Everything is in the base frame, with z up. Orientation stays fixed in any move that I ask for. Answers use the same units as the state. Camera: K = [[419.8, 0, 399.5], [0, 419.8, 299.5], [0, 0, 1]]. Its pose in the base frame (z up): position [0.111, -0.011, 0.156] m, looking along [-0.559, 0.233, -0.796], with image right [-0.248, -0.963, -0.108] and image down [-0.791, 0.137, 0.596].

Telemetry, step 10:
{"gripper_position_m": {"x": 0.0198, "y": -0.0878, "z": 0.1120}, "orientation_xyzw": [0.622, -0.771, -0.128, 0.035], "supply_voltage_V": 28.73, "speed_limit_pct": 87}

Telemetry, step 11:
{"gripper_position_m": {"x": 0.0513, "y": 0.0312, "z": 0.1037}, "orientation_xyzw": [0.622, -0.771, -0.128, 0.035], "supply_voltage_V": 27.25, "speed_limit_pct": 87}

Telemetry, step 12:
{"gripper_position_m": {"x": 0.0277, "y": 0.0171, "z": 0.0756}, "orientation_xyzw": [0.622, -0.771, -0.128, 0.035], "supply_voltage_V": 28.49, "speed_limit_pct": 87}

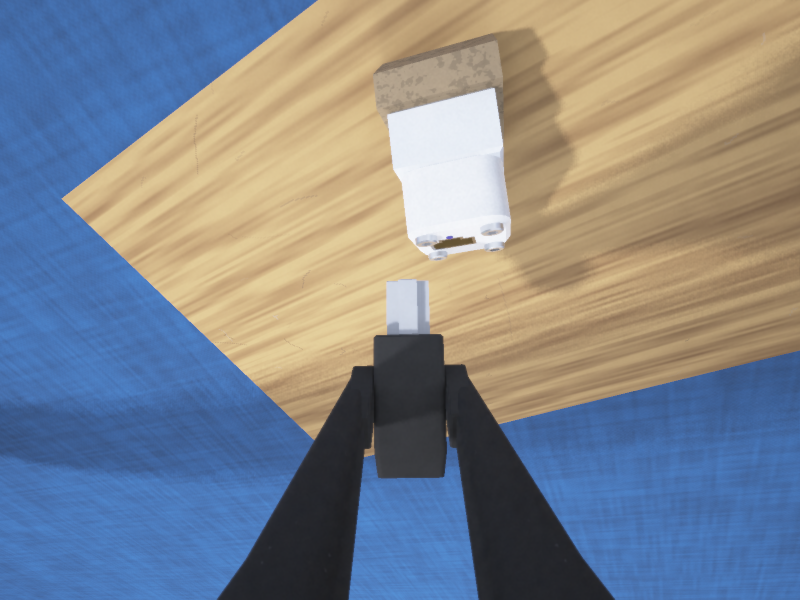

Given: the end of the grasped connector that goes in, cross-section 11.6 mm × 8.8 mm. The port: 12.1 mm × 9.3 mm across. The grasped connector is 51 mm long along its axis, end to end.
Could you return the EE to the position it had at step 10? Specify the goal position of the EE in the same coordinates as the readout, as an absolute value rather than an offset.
{"x": 0.0198, "y": -0.0878, "z": 0.1120}
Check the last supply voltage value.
28.49 V
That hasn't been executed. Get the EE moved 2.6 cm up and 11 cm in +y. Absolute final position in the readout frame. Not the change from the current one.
{"x": 0.0277, "y": 0.1271, "z": 0.1016}
